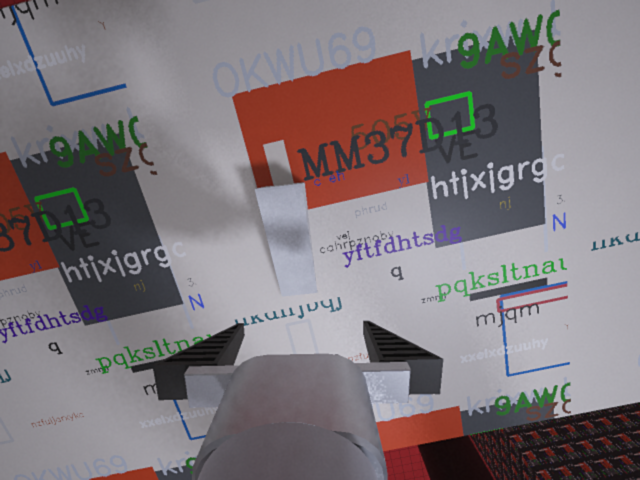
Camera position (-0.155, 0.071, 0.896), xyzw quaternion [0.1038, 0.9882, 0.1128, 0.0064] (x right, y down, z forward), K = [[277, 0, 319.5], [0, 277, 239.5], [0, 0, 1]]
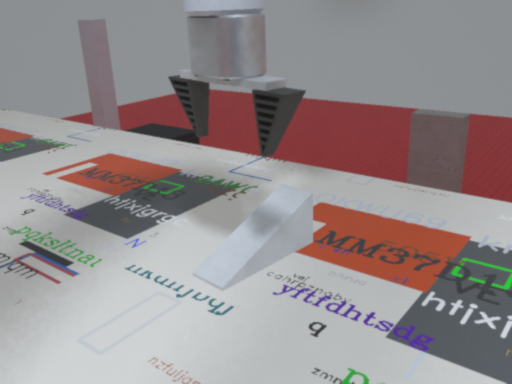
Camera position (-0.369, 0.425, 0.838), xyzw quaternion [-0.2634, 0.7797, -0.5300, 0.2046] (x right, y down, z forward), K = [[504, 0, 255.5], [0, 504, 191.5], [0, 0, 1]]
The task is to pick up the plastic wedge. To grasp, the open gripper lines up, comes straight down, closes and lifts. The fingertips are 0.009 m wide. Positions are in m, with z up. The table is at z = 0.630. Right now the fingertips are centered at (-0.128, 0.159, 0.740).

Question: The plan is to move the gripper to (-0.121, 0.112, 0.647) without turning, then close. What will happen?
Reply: It's held firmly, and lifts cleanly.

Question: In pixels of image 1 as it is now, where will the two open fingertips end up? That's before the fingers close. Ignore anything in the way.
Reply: (249, 229) and (330, 228)

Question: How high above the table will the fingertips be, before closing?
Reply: 0.017 m
